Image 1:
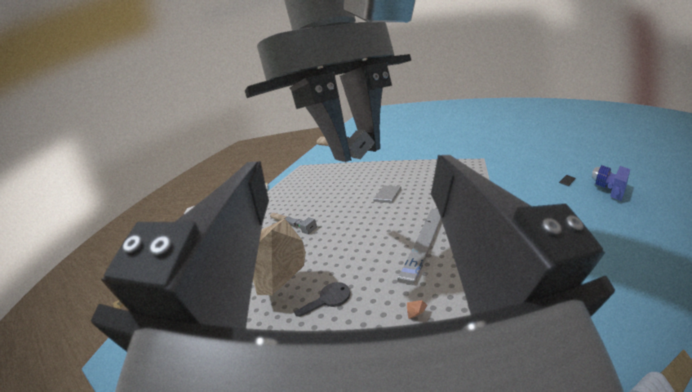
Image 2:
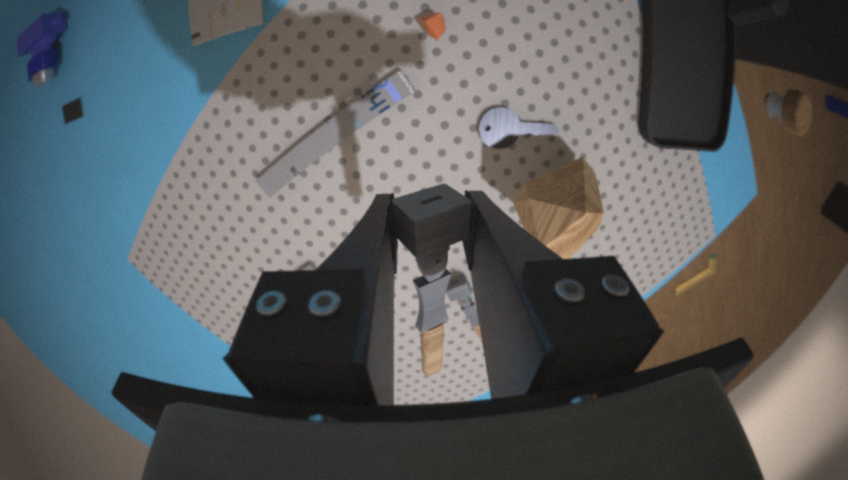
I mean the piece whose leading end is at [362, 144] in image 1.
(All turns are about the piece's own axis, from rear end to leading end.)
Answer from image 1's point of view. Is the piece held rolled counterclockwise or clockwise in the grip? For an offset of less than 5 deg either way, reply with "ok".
Counterclockwise

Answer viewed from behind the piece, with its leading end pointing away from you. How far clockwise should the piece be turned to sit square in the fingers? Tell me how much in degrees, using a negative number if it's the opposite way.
-29.2

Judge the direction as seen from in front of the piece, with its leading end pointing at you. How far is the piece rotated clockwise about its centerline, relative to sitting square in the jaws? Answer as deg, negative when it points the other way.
-29.2

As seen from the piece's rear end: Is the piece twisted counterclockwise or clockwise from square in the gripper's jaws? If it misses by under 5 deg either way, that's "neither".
Clockwise
